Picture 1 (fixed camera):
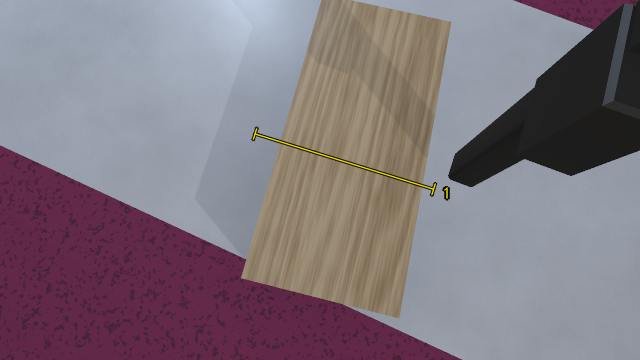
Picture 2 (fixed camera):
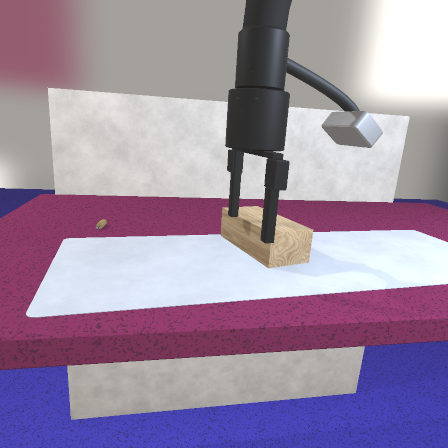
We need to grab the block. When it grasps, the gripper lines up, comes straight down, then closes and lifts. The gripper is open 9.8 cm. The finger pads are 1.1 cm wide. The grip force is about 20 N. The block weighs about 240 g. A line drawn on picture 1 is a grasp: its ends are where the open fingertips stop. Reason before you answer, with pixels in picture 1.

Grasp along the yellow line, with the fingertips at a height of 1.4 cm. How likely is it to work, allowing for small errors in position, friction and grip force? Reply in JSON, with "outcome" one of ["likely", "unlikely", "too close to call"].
Open fingertips: (255, 133) and (433, 189)
Way in: clear.
The fingers overlap it by 3.2 cm from their tips.
Width at the pads: 6.4 cm
Once gripped, the pads press on it head-on.
Weight: about 240 g
Center of mass: (351, 153), 0.3 cm horizontally from the middle of where it's gripped
The pads can hold that.
Answer: {"outcome": "likely"}
